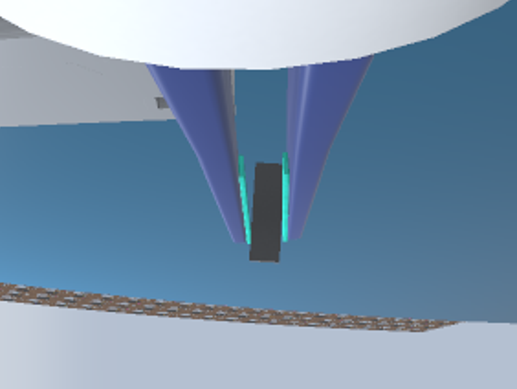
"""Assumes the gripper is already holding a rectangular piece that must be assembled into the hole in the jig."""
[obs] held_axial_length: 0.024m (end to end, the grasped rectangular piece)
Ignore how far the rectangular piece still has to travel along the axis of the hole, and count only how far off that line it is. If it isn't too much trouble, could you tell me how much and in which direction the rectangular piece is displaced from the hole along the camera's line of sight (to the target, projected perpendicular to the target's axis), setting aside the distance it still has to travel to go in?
31.5 mm away from the camera
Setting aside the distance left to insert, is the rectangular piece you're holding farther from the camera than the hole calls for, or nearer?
Farther
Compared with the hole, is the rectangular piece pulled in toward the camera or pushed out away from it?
Pushed out
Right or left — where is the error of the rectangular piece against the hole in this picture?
Right
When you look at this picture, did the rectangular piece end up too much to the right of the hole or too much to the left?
right
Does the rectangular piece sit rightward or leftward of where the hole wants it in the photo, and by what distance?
Rightward, 21.3 mm
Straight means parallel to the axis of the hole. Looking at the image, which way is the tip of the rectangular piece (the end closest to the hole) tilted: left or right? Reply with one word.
right
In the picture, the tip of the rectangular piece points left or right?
right
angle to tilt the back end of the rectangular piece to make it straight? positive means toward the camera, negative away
+11°
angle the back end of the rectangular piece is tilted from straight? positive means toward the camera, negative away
-11°
